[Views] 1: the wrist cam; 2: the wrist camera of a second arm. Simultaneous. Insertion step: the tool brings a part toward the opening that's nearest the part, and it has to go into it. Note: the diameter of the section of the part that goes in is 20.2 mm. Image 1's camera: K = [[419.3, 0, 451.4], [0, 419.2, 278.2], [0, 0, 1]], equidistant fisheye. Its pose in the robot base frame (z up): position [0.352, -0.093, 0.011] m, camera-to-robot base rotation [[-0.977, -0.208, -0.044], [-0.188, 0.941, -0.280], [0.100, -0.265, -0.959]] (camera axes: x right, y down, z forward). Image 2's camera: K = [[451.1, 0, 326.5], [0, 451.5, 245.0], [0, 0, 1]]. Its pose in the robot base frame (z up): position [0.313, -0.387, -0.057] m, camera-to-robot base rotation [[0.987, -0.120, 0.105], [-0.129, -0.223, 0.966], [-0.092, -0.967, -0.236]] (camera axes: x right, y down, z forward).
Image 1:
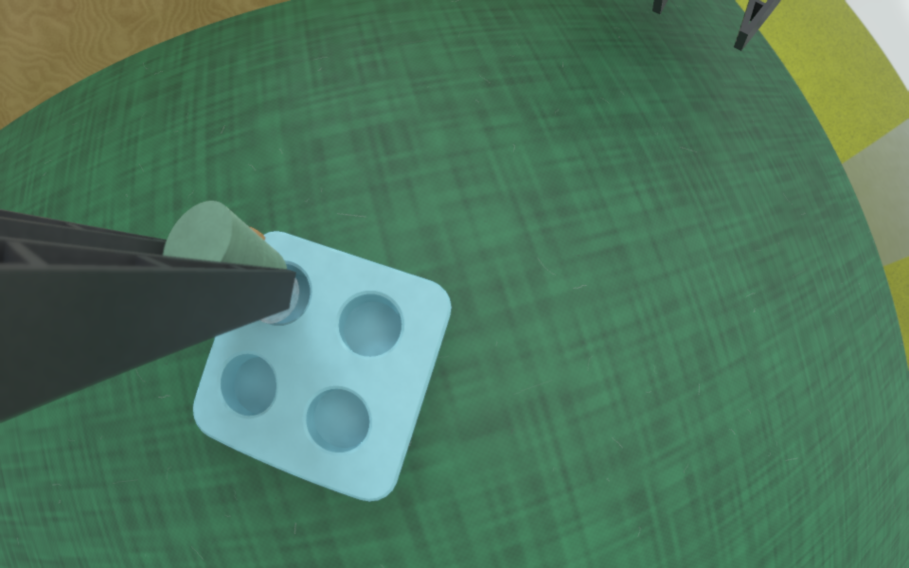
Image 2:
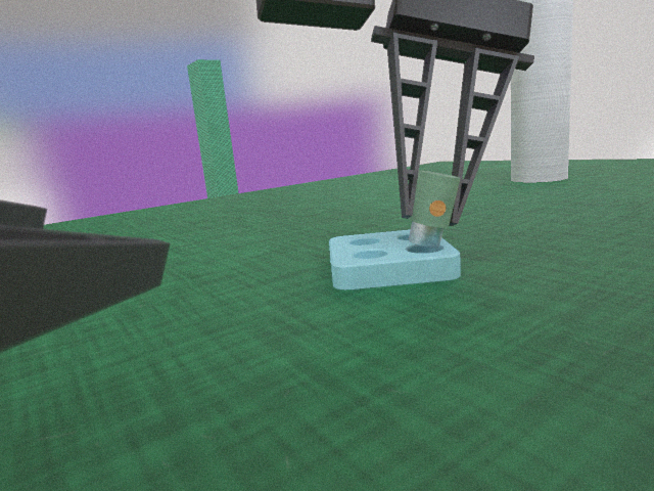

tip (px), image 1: (275, 296)
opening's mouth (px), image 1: (280, 292)
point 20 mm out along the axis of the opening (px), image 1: (262, 277)
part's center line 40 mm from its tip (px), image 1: (205, 249)
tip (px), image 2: (423, 243)
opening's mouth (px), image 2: (424, 248)
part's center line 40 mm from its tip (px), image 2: (437, 181)
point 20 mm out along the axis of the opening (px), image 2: (423, 217)
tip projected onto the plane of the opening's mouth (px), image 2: (423, 247)
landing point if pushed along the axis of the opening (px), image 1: (277, 298)
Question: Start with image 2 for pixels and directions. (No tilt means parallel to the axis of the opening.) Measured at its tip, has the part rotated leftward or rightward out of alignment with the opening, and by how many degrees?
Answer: Leftward, 15°
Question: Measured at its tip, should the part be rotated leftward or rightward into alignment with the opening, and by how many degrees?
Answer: Rightward, 15°
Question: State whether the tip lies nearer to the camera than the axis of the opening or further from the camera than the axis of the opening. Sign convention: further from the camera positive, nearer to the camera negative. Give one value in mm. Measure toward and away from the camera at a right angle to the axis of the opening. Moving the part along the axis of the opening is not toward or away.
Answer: 2.2
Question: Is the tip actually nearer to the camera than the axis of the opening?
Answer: no
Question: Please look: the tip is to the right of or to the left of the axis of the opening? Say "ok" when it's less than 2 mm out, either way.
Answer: ok
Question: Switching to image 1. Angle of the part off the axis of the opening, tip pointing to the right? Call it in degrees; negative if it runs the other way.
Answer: 14
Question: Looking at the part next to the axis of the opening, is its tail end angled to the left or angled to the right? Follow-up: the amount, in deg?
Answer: left, 14 degrees
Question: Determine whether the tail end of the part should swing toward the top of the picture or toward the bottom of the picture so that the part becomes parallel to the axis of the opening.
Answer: down
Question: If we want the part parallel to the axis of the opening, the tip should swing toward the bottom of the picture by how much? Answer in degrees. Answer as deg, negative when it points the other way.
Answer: -6
